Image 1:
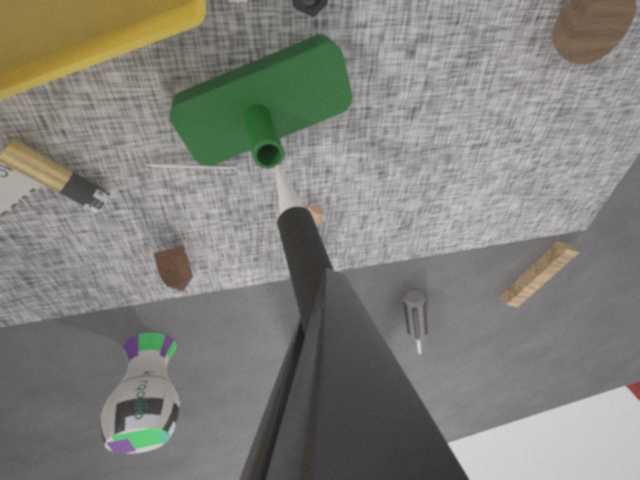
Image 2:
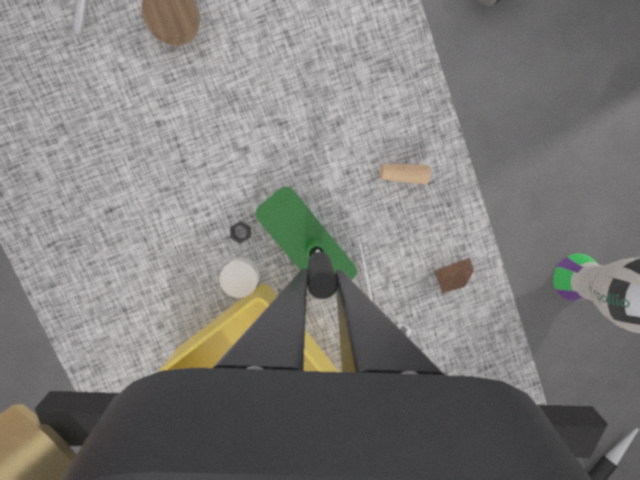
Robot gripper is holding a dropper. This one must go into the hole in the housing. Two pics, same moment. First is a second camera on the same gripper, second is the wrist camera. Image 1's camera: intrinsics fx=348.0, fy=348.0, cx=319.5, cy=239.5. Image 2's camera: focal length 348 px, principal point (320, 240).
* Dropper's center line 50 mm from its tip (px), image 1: (300, 238)
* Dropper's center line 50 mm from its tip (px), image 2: (319, 266)
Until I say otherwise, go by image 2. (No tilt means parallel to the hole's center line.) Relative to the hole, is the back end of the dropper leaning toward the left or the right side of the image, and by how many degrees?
Toward the left side, 2 degrees
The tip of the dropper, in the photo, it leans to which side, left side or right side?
right
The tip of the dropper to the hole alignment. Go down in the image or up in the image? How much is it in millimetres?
Down, 2.9 mm
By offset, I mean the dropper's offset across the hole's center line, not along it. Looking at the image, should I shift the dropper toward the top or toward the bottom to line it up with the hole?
Shift it toward the bottom of the image.
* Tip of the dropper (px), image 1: (277, 167)
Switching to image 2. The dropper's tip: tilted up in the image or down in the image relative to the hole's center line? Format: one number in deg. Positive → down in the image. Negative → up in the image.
-1
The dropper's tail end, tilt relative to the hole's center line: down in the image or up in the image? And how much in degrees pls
Down, 1°
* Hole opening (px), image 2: (316, 253)
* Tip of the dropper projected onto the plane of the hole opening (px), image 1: (274, 157)
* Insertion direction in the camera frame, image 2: [-0.07, -0.11, 0.99]
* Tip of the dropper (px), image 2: (317, 251)
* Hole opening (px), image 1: (268, 155)
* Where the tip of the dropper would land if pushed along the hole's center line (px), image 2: (317, 249)
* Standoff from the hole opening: 9.0 mm
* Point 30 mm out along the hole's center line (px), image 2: (319, 261)
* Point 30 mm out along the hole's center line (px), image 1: (279, 192)
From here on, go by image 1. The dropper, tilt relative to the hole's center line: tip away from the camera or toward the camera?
Away
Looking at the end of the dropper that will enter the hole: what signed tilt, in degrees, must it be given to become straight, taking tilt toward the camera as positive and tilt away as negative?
2°
